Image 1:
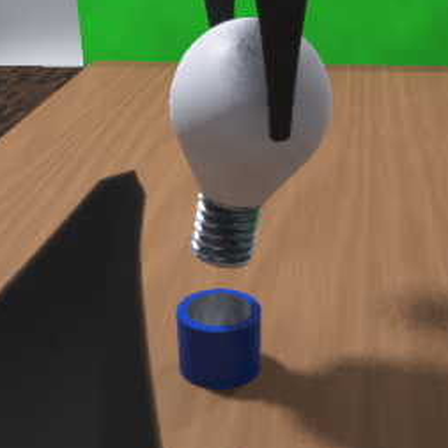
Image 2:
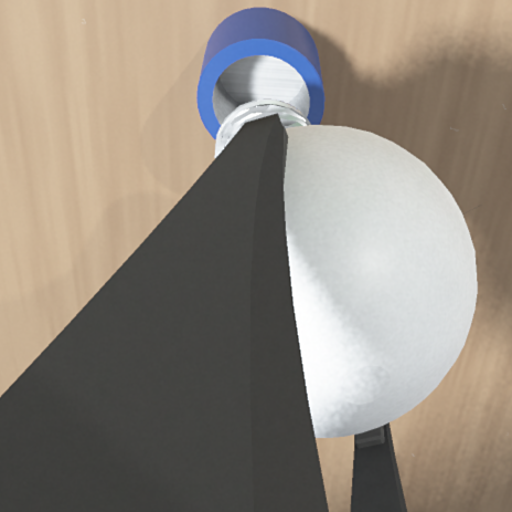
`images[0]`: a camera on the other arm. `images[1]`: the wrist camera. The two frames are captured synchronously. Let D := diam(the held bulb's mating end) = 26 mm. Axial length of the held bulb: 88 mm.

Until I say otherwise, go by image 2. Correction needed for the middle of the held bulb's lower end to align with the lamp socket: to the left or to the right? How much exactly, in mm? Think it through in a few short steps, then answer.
Leading end at x=264, y=145, lamp socket at x=261, y=102
Gap along the axis ≈ 25.7 mm
Pushed straight in, it lands at x=265, y=104
Its miss has a component of 4.1 px to the right
Scale that way ≈ 3.59 px/mm
Offset = 4.1 / 3.59 = 1.1 mm
=> 1.1 mm left

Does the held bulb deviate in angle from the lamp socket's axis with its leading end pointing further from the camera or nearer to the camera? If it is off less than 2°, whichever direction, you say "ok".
ok
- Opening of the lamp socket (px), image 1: x=218, y=309
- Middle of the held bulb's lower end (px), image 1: x=220, y=253
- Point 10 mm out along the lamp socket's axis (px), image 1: x=218, y=288
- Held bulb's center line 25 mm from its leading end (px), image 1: x=232, y=195
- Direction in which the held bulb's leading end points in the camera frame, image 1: [-0.17, 0.82, 0.54]
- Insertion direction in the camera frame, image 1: [0.02, 0.84, 0.55]
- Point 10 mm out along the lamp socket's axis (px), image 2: x=260, y=117
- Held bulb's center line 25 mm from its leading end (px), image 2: x=284, y=193
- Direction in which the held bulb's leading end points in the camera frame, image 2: [-0.26, -0.57, 0.78]
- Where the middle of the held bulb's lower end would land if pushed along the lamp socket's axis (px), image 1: x=221, y=309
